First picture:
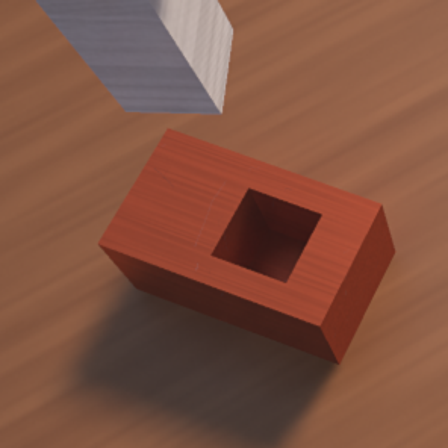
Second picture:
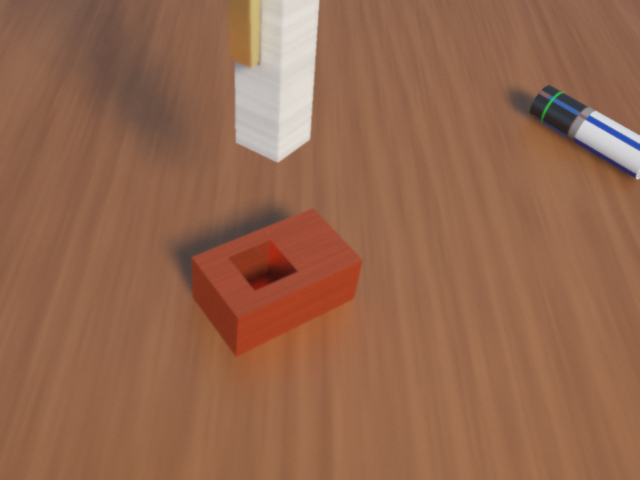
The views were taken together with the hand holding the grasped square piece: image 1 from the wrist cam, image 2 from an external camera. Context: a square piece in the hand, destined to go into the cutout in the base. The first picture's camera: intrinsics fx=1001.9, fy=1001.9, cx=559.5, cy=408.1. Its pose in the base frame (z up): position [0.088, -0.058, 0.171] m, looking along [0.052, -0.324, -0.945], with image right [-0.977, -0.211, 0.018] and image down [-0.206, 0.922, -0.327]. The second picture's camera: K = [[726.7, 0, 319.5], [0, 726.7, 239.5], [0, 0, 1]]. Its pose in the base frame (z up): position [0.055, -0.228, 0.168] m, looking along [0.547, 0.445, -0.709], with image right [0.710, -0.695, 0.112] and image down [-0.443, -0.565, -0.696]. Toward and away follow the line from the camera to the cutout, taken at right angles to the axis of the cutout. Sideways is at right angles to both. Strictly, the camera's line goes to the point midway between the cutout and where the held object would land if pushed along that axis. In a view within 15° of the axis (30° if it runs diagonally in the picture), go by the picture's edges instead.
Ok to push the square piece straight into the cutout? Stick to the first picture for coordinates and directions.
Not yet. Swing the square piece's top 4° to the right and 3° further from the camera, pivoting on its bottom. Twist it 19° clockwise, as seen from its top. Then push it straight in.
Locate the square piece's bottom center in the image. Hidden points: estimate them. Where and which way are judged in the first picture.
(180, 70)
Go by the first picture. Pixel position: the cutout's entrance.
(267, 234)
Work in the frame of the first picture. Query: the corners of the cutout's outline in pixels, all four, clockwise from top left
(248, 187), (322, 214), (286, 283), (210, 255)
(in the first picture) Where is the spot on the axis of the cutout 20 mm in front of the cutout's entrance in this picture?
(233, 170)
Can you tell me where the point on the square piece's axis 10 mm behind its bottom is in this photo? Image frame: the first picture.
(148, 22)
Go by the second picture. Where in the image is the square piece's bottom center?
(273, 140)
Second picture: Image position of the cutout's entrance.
(262, 264)
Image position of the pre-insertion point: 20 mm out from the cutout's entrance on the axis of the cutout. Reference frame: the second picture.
(267, 212)
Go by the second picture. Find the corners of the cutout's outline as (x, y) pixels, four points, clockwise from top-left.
(227, 257), (270, 239), (298, 271), (254, 291)
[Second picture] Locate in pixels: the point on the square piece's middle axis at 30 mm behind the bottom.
(276, 20)
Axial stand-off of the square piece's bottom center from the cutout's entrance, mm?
44 mm
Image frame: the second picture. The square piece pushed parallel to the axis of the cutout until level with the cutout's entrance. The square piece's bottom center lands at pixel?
(262, 264)
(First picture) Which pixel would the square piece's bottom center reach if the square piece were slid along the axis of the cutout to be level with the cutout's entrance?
(266, 235)
